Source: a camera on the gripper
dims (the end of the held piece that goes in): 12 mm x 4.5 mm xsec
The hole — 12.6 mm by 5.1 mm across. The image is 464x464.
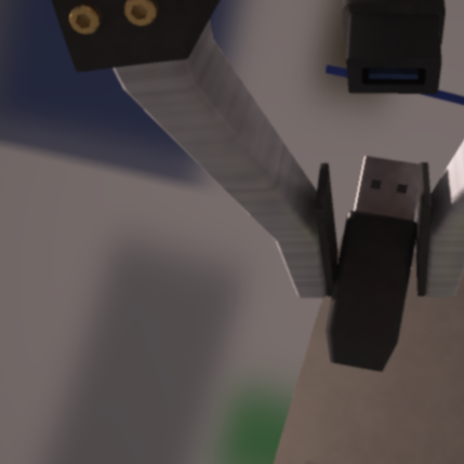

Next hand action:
Swing the held piece's tail end 10 degrees right and 17 degrees closer to the camera, pivoting on its tip. Shift the held piece 12.8 mm closer to the camera. Then push it straight in.
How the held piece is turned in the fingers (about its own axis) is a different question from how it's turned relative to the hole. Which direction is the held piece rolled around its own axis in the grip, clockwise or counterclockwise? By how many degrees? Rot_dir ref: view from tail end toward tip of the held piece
2 degrees counterclockwise
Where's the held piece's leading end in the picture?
(394, 162)
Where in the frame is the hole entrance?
(393, 76)
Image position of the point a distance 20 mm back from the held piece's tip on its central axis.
(376, 258)
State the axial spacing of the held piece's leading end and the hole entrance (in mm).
12.2
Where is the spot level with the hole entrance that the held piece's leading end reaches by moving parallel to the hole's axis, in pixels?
(394, 115)
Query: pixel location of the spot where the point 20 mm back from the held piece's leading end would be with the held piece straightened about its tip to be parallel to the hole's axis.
(394, 251)
